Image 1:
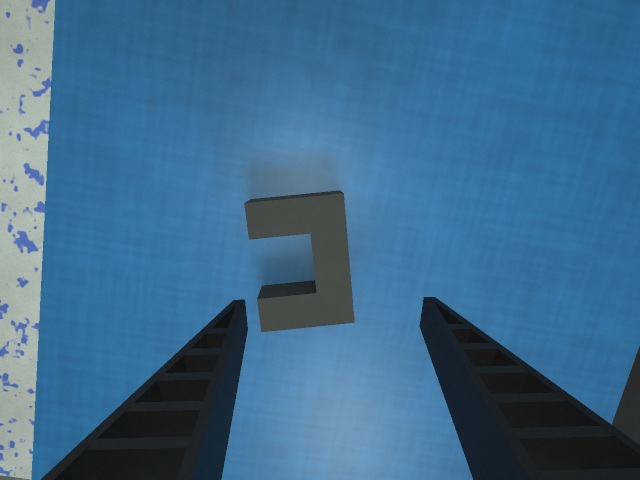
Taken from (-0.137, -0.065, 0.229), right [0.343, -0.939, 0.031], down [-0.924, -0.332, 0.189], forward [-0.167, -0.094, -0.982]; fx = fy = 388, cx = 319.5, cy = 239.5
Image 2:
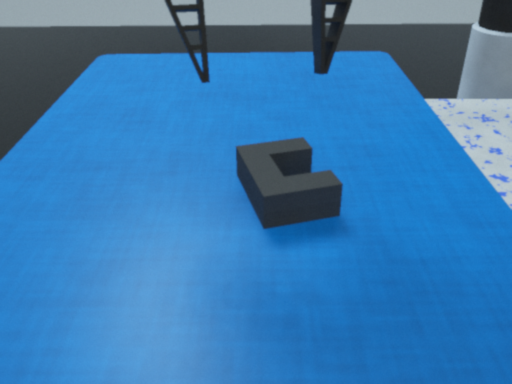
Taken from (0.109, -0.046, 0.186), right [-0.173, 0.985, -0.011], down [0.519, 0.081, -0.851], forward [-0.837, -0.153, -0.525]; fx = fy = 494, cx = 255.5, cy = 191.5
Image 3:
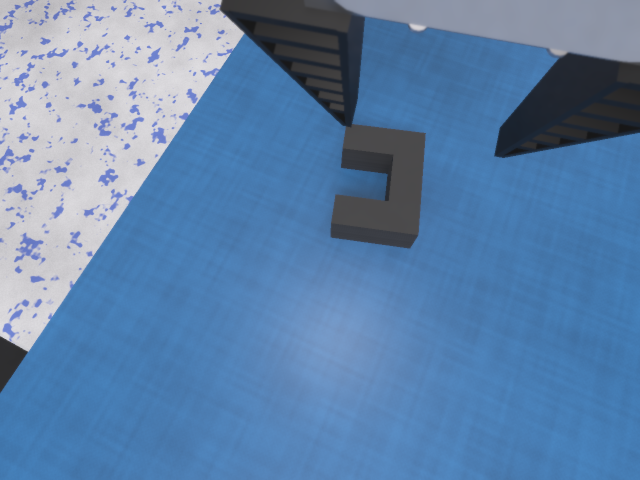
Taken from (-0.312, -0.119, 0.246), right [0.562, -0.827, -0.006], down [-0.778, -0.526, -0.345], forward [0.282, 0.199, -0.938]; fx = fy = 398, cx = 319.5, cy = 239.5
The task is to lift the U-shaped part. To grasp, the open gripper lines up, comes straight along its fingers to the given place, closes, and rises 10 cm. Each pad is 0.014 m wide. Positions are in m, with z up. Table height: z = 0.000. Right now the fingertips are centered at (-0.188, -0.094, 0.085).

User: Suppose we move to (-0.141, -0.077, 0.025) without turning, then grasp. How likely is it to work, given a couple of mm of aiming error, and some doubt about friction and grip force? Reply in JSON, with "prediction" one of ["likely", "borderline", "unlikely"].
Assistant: {"prediction": "unlikely"}

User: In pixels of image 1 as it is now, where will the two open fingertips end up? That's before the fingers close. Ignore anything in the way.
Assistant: (260, 180) and (393, 179)

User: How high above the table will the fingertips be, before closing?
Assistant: 0.025 m

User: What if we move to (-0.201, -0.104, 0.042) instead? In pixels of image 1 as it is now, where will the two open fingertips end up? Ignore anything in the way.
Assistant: (270, 312) and (405, 309)

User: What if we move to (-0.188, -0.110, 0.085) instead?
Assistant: (284, 327) and (457, 324)

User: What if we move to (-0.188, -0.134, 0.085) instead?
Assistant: (342, 346) and (511, 343)

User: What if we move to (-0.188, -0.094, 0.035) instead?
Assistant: (261, 278) and (393, 276)
